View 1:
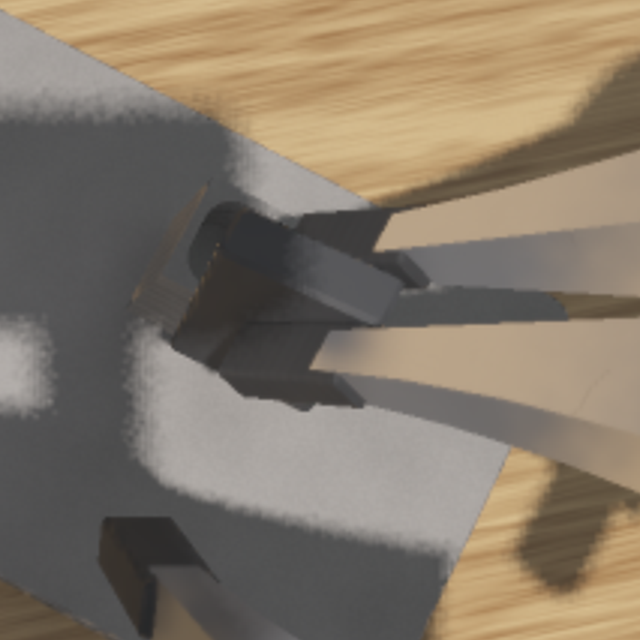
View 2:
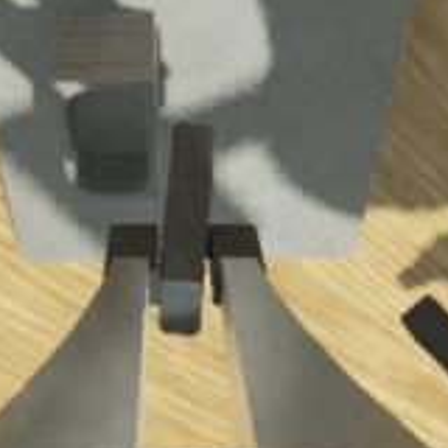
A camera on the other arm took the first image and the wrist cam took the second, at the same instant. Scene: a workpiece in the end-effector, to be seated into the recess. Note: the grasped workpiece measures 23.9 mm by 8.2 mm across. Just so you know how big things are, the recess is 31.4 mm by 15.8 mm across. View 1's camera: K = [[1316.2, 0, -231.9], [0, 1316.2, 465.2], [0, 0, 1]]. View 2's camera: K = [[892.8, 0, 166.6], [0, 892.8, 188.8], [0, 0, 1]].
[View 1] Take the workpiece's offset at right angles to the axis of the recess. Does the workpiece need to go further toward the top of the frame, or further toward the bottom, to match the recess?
Further toward the top
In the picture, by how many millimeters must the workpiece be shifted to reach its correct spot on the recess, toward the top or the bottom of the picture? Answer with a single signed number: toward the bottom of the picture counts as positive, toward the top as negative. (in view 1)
-15.3 mm
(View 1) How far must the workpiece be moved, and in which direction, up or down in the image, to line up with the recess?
15.3 mm up
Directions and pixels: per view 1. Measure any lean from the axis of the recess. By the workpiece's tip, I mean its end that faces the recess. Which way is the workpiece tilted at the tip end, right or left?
Right
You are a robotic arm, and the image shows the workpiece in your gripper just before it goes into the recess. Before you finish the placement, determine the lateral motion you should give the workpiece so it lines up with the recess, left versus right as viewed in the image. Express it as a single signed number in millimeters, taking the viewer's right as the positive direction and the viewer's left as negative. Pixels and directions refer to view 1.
+8.2 mm
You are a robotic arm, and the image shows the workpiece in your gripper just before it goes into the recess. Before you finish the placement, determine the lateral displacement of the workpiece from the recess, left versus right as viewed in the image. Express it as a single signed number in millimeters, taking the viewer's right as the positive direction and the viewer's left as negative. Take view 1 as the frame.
-8.2 mm
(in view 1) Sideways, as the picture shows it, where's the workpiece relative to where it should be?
Too far left
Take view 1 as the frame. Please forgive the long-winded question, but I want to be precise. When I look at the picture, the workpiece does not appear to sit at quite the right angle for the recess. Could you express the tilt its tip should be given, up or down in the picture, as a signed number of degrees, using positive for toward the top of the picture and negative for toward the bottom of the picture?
+9.6°
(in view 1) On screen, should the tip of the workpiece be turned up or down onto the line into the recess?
up
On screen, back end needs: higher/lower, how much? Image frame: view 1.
Lower, 9.6°
